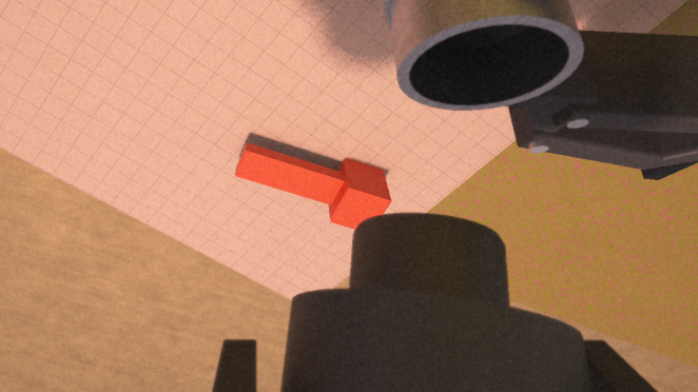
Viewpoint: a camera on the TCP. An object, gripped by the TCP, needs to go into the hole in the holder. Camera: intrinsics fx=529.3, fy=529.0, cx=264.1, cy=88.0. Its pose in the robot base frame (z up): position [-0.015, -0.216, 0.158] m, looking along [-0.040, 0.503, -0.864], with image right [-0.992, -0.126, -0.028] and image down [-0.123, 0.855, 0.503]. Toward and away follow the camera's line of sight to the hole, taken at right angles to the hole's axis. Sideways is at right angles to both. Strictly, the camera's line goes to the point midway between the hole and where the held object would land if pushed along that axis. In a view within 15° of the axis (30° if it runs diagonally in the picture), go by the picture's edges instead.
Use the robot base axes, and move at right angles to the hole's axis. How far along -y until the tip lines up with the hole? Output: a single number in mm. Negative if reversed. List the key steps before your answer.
Move right ≈ 14.4 mm, along [-0.90, -0.41, 0.18]
Move farther from the camera ≈ -5.1 mm, along [-0.44, 0.77, -0.46]
y: 14.4 × -0.41 + -5.1 × 0.77 = -9.8 mm
So: 9.8
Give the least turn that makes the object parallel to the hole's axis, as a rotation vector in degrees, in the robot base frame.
[0, -6, 3]
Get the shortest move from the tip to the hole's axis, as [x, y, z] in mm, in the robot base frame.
[-10.7, -9.8, 4.8]
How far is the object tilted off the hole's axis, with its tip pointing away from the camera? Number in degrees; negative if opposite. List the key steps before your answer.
If it were straight, the object would be seen about 75° from end-on
It's seen about 73° from end-on
Its back end leans 75 - 73 = 2° closer to the camera, so its tip points farther from the camera
So: 2
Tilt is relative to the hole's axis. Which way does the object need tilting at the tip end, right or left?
Left
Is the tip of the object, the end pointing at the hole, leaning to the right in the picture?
Yes
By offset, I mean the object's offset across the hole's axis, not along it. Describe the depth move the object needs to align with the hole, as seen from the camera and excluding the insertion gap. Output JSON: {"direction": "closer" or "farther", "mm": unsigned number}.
{"direction": "closer", "mm": 5.1}
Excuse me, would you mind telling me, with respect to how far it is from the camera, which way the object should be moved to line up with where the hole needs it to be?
Nearer the camera
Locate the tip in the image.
(426, 236)
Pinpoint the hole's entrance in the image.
(485, 69)
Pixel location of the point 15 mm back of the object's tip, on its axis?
(425, 329)
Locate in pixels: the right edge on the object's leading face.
(500, 239)
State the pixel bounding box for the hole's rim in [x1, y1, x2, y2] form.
[409, 24, 569, 105]
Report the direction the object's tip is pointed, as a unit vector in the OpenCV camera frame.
[0.16, -0.85, 0.51]
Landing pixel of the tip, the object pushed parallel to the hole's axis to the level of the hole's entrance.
(409, 94)
